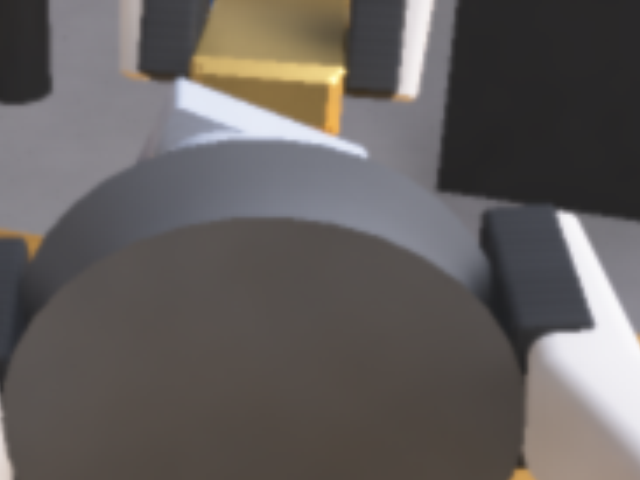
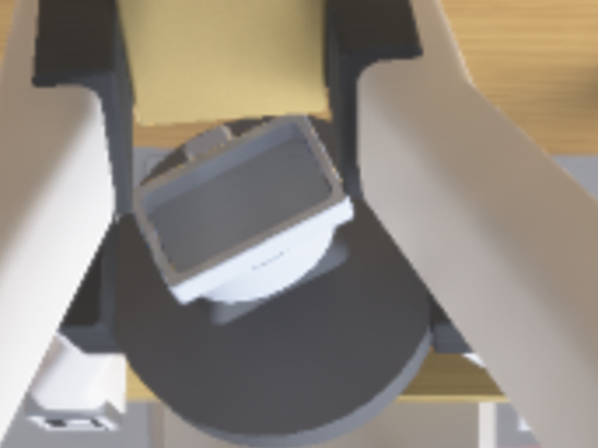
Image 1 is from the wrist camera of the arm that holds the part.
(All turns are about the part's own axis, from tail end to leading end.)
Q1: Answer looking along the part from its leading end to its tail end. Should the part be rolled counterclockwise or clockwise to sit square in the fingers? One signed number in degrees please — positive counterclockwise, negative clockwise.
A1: -27
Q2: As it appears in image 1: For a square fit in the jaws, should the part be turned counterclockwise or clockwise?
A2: counterclockwise
